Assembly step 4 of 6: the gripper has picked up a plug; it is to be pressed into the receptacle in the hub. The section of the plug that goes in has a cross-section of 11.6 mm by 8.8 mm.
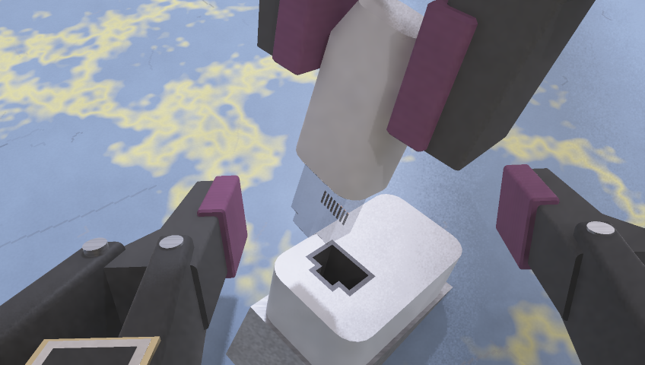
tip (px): (320, 220)
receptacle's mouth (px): (340, 266)
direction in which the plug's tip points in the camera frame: [-0.27, 0.71, 0.65]
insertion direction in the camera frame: [-0.19, 0.75, 0.63]
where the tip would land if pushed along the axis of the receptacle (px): (306, 272)

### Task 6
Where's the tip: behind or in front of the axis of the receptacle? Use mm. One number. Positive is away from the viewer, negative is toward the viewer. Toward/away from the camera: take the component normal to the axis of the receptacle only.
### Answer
-5

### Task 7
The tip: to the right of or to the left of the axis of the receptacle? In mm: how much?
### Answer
7 mm left

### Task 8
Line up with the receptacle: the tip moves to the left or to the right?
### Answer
right

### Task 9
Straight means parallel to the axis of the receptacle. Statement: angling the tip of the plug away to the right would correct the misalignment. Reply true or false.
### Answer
true

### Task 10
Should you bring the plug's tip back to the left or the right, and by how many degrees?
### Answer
The right, 5°

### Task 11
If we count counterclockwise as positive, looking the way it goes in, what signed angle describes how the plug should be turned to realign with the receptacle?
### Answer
3°

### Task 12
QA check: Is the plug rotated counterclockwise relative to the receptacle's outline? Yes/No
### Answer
No
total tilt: 5°
